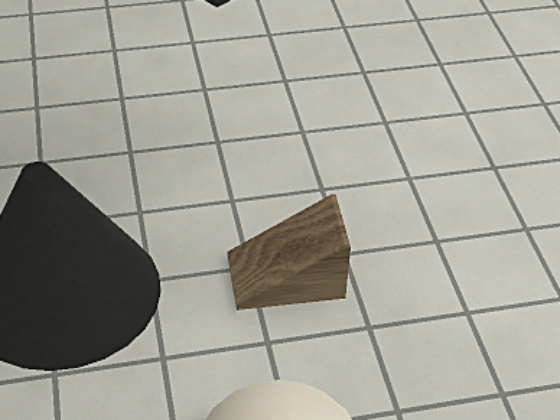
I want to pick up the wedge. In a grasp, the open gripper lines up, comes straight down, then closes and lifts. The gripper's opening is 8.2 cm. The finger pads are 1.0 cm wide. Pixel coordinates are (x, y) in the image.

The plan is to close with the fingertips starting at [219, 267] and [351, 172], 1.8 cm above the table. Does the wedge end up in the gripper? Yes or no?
No
